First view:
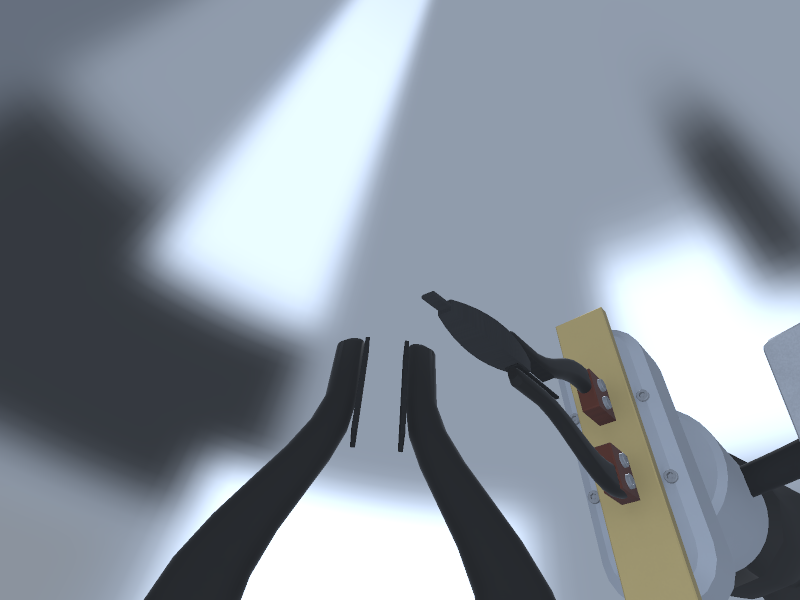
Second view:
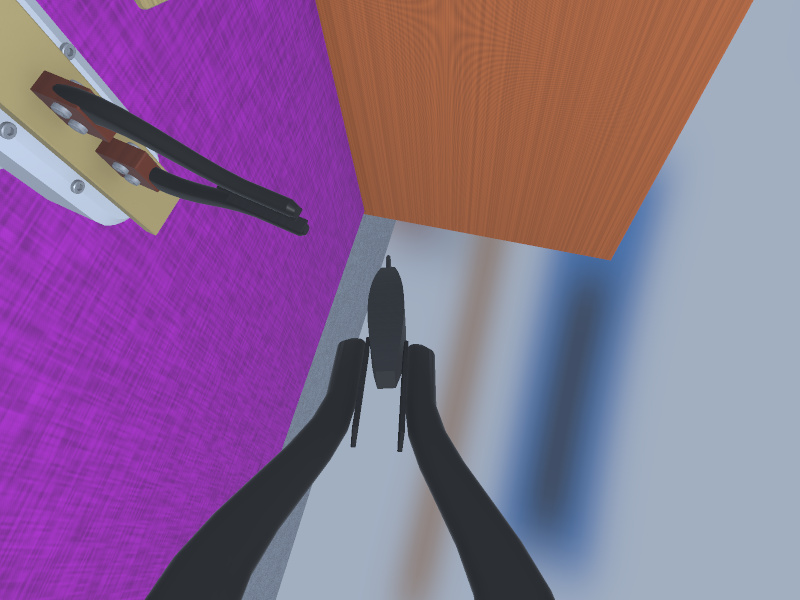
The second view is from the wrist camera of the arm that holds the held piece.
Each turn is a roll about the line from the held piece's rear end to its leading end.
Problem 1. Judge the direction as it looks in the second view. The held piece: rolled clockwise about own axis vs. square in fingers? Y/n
no

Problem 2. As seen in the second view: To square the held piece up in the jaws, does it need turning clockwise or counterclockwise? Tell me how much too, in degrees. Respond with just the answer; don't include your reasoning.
9° clockwise

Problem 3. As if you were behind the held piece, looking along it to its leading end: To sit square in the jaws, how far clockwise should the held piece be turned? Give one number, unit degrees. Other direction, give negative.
9
